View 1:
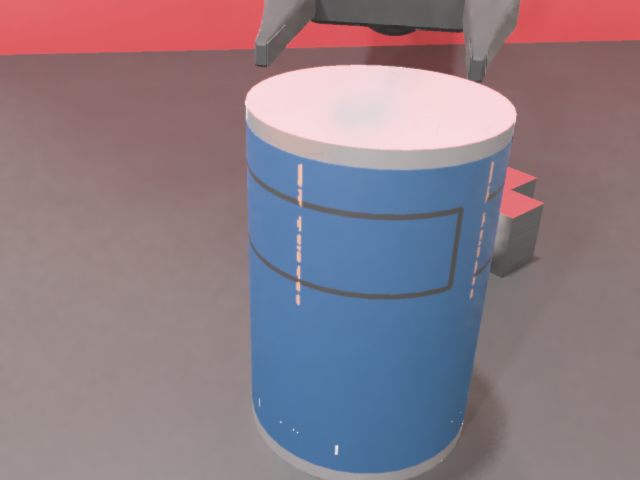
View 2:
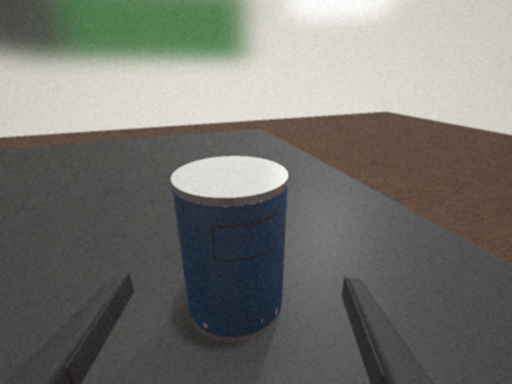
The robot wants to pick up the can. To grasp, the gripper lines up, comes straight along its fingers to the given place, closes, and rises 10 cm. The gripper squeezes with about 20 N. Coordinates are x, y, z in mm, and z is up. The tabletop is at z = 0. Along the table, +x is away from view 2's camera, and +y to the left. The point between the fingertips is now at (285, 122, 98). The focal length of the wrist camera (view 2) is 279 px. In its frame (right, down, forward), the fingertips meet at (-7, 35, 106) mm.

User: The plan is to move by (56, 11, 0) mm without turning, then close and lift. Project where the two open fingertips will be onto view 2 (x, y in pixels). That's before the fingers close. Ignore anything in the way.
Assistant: (152, 212) and (294, 213)

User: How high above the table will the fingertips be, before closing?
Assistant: 98 mm

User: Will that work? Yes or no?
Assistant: No

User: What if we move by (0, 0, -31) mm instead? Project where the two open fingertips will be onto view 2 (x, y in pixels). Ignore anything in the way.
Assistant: (145, 337) and (333, 342)

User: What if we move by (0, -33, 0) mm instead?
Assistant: (217, 281) and (430, 285)
